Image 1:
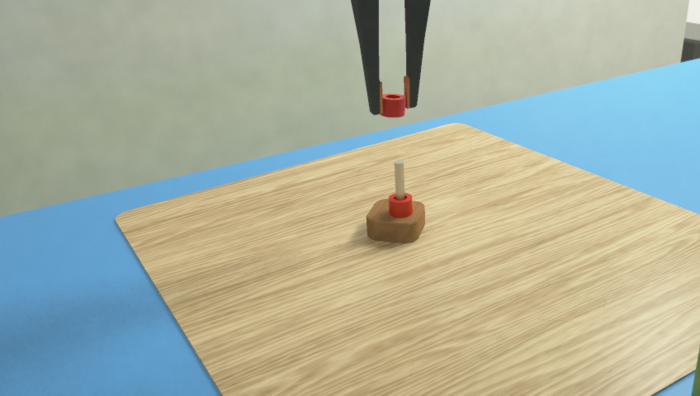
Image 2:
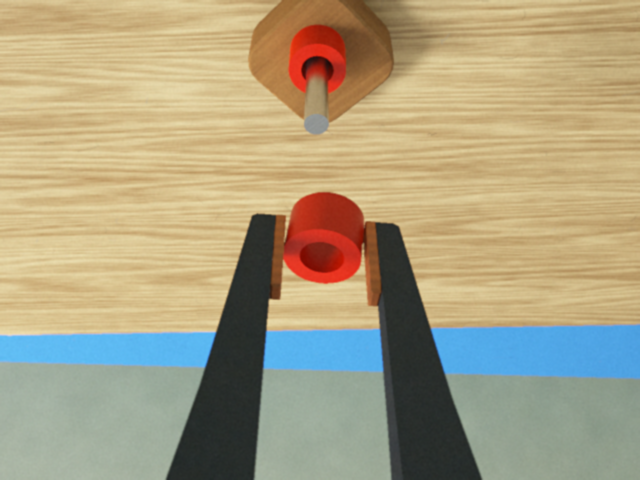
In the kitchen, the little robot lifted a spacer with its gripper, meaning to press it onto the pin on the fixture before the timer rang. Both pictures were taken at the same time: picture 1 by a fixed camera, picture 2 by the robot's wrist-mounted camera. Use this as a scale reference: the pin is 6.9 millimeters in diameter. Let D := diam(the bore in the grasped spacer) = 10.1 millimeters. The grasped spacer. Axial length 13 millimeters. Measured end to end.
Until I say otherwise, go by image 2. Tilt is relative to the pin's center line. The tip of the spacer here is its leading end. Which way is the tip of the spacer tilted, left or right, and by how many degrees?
Right, 5.8 degrees
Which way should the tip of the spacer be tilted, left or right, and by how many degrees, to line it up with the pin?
Left, 5.8 degrees
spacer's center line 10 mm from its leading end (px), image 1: [392, 100]
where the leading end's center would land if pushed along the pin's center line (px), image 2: [327, 130]
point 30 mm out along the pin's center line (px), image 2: [315, 197]
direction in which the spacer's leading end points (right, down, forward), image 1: [-0.03, 0.92, 0.38]
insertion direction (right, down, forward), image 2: [0.01, -0.72, 0.70]
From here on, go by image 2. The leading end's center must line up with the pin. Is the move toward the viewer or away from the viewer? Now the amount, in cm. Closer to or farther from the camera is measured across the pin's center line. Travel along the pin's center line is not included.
0.18 cm toward
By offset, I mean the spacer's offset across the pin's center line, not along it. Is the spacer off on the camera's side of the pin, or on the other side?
the other side
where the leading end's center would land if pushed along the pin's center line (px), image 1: [394, 162]
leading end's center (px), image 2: [327, 219]
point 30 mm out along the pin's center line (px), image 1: [397, 122]
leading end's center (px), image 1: [392, 114]
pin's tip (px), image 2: [316, 124]
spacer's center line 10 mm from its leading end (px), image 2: [323, 249]
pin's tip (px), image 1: [398, 161]
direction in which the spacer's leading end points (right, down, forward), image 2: [0.11, -0.71, 0.70]
